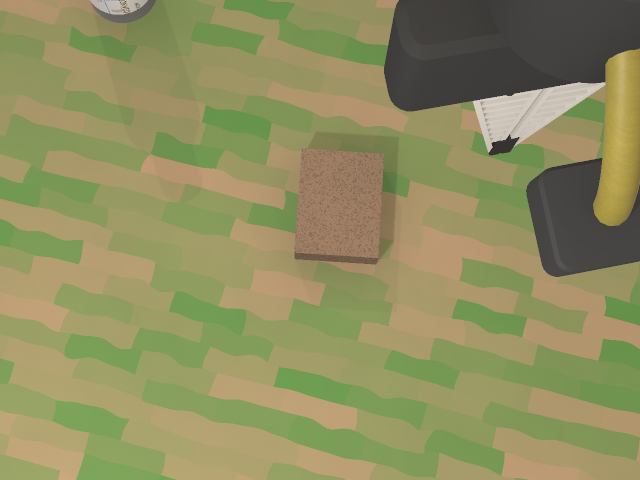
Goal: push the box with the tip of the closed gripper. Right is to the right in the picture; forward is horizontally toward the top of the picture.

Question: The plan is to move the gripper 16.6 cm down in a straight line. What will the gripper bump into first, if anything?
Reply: Nothing
